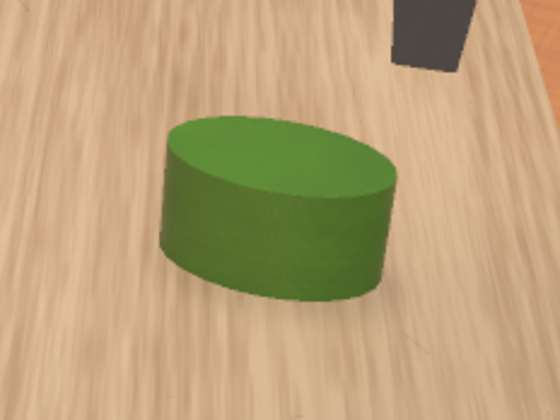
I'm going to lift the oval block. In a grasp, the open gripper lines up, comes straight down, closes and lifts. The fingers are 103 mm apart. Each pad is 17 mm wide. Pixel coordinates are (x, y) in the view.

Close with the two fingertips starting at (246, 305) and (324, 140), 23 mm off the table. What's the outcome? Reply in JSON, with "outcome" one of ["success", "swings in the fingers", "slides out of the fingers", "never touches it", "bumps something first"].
{"outcome": "success"}
